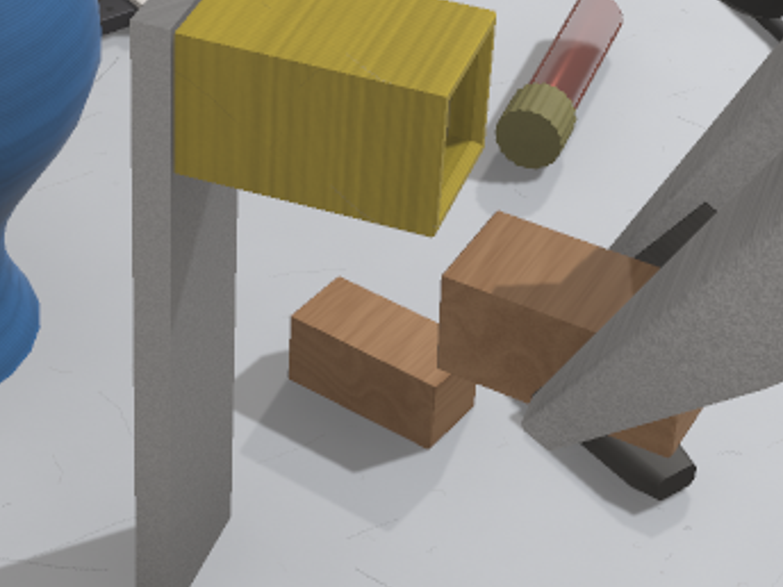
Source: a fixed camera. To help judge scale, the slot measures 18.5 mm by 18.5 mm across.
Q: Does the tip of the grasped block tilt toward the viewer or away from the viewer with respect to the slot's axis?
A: away
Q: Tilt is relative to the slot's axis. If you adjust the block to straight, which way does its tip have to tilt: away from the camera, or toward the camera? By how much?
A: Toward the camera, 8 degrees
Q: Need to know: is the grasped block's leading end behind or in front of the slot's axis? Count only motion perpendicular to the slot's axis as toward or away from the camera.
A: in front
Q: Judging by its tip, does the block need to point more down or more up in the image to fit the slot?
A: down
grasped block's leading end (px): (465, 288)
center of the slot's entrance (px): (466, 123)
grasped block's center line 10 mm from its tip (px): (533, 313)
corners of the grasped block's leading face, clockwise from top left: (494, 213), (488, 300), (436, 363), (441, 275)
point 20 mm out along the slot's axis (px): (597, 155)
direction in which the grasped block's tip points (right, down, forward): [-0.87, -0.30, 0.39]
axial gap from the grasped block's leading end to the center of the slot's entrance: 12 mm
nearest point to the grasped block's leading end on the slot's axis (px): (545, 142)
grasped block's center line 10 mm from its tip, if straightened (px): (537, 306)
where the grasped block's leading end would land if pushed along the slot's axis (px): (379, 266)
